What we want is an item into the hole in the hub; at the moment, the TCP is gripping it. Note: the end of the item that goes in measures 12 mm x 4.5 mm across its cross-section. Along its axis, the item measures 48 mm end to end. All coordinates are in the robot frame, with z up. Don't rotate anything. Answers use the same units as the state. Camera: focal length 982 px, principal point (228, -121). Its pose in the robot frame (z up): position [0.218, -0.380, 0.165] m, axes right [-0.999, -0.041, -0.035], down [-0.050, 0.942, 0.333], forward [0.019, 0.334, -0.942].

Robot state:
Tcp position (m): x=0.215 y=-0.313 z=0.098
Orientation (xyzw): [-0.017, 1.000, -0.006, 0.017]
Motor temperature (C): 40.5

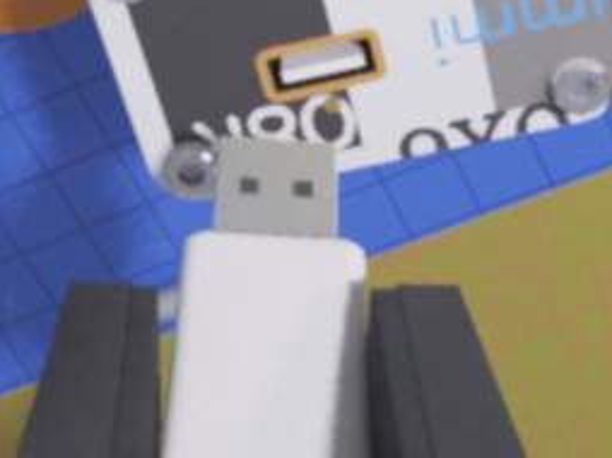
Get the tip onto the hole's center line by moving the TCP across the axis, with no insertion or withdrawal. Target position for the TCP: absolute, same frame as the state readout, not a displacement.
x=0.210 y=-0.316 z=0.098

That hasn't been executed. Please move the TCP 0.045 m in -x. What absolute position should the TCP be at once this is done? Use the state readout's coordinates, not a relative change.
x=0.170 y=-0.313 z=0.098
